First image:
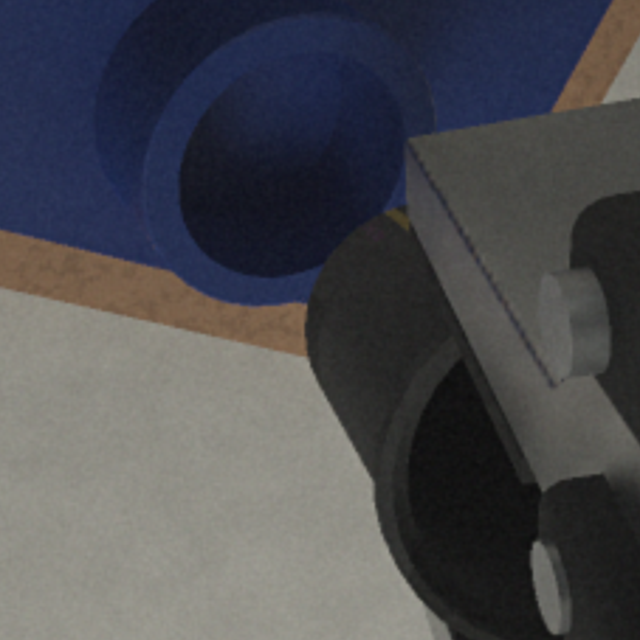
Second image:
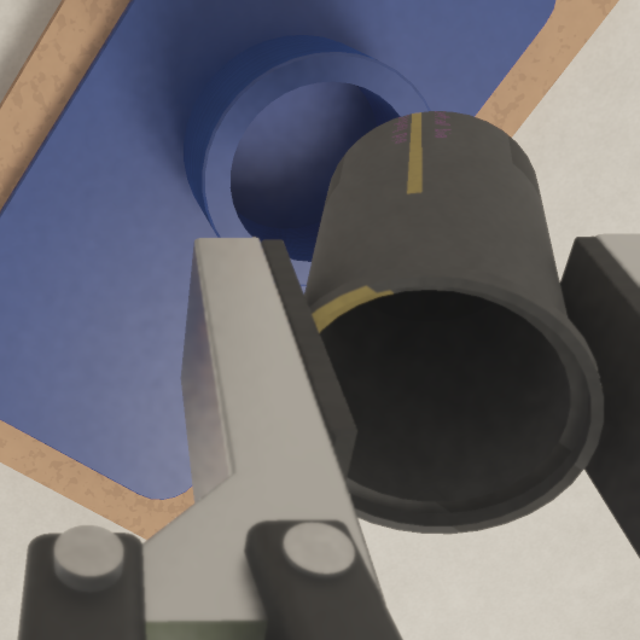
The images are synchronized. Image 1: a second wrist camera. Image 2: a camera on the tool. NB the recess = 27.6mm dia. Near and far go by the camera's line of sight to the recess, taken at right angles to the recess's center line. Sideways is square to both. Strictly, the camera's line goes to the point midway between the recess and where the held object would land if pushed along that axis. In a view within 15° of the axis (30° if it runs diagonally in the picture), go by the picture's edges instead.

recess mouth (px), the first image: (292, 169)
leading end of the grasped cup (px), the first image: (429, 323)
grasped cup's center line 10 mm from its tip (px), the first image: (456, 349)
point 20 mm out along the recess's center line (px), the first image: (368, 245)
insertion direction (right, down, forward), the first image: [-0.23, -0.54, 0.81]
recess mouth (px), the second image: (321, 174)
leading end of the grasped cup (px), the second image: (429, 206)
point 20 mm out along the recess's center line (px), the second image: (360, 210)
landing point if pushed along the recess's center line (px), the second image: (364, 156)
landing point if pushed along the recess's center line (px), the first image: (319, 210)

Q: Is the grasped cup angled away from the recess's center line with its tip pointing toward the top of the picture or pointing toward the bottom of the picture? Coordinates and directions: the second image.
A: up

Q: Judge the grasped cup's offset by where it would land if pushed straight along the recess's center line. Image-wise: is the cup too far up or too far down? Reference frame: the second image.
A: Too far up

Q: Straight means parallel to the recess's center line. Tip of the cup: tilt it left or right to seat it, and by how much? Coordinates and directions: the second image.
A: Left by 18°

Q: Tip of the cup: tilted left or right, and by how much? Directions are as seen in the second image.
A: Right by 18°

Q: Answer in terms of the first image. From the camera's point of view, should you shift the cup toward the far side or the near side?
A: The near side

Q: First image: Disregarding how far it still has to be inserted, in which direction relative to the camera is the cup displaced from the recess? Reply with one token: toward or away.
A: away
